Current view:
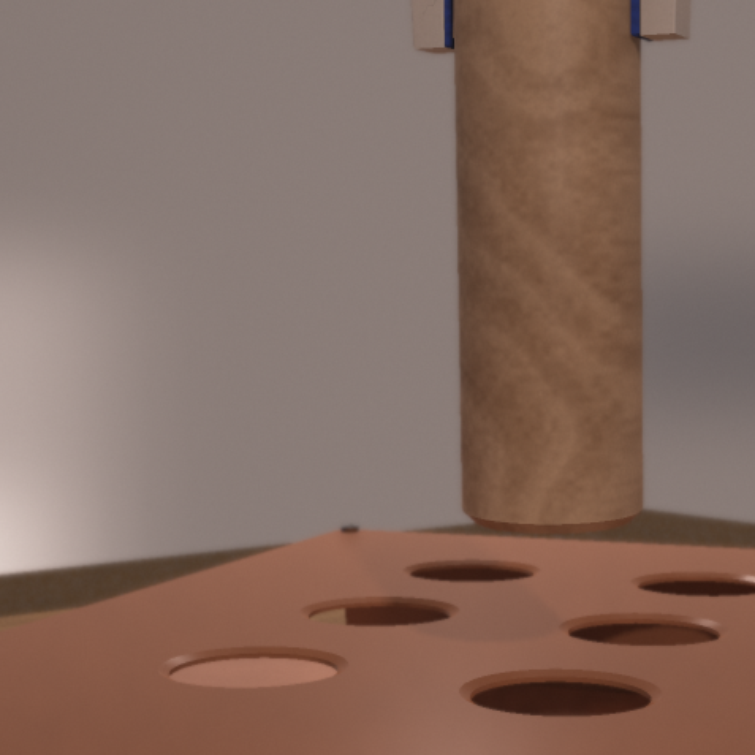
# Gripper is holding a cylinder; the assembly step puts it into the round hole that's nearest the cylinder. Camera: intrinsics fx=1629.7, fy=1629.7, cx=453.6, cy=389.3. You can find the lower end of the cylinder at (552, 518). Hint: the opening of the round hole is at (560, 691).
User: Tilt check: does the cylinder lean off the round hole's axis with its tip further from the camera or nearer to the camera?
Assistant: Further

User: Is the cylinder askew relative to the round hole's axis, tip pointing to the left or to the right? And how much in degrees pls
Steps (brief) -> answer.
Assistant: Tip at (552, 518)
50 mm back along its center line: (549, 230)
If it were straight, that would be at (552, 230)
The difference has a component of 3.3 px to the left
At about 5.84 px/mm, that's 3.3 / 5.84 = 0.6 mm
Its upper end leans asin(0.6 / 50) = 1° that way, so its tip points to the right
So: Right, 1°

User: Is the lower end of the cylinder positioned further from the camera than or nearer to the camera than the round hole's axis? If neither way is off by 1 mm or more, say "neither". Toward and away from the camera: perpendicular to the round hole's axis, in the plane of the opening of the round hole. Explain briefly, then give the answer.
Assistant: Tip at (552, 518), round hole at (560, 691)
Gap along the axis ≈ 31.7 mm
Pushed straight in, it lands at (552, 699)
Its miss has a component of 7.9 px nearer to the camera
Scale that way ≈ 1.33 px/mm
Offset = 7.9 / 1.33 = 5.9 mm
So: Nearer
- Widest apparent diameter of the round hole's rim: 181 px
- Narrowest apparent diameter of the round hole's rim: 42 px
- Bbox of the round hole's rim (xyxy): [470, 671, 650, 713]
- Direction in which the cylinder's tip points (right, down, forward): [0.02, 0.99, 0.11]
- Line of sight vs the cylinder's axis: 79°
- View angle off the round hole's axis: 77°
